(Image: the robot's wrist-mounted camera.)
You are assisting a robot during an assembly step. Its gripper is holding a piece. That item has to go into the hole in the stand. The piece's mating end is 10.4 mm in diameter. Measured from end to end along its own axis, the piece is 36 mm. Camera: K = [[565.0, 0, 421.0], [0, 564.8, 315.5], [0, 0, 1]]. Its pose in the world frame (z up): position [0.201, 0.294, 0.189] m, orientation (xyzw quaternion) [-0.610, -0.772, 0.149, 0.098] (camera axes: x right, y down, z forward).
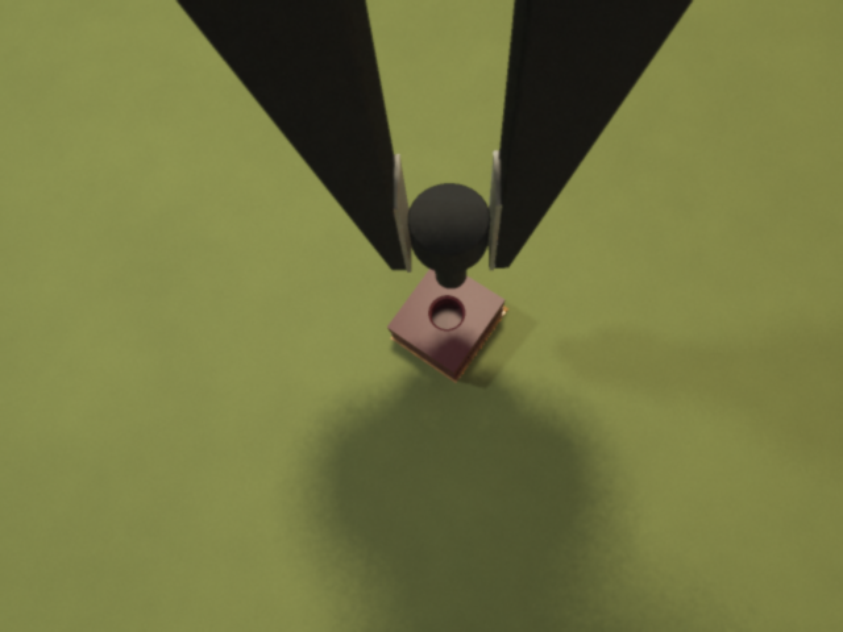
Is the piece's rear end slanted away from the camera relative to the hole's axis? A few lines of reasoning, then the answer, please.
If it were straight, the piece would be seen about 20° from end-on
It's seen about 25° from end-on
Its rear end leans 25 - 20 = 5° away from the camera, so its tip points toward the camera
Answer: yes
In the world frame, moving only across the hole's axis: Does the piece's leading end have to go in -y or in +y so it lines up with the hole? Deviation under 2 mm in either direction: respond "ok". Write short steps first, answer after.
Move right ≈ -3.4 mm, along [-0.34, 0.94, 0.07]
Move away from the camera ≈ 0.3 mm, along [-0.94, -0.34, 0.07]
y: -3.4 × 0.94 + 0.3 × -0.34 = -3.3 mm
Answer: -y
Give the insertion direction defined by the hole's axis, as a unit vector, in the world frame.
[-0.09, 0.04, -1.00]
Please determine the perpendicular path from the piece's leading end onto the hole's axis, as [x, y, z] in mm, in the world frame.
[0.9, -3.3, -0.2]
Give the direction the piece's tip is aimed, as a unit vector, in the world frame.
[-0.01, 0.04, -1.00]
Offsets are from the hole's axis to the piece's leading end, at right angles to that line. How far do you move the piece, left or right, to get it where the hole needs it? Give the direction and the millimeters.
3.4 mm left
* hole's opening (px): [446, 312]
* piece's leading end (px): [451, 274]
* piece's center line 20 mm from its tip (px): [449, 246]
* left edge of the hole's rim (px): [431, 315]
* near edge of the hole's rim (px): [448, 328]
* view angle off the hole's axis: 16 degrees
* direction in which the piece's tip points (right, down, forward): [0.07, 0.35, 0.93]
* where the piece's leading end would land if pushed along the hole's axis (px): [455, 312]
